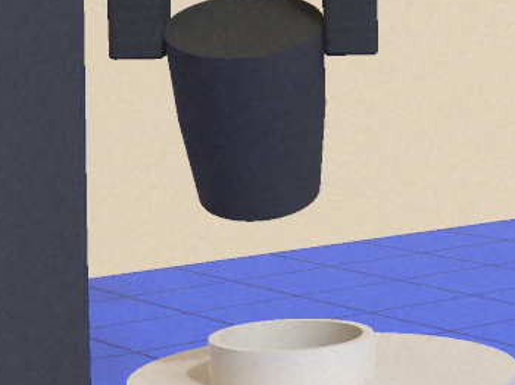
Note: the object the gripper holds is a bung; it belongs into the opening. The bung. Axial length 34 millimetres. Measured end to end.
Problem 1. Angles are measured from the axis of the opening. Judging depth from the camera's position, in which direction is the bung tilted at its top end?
Toward the camera's position
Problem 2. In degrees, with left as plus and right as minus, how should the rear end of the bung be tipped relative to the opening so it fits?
-3°
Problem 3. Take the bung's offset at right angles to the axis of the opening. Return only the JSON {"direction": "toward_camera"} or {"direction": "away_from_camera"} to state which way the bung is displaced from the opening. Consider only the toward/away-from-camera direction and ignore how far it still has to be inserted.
{"direction": "toward_camera"}
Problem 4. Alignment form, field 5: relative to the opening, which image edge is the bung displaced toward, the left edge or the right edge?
Left edge
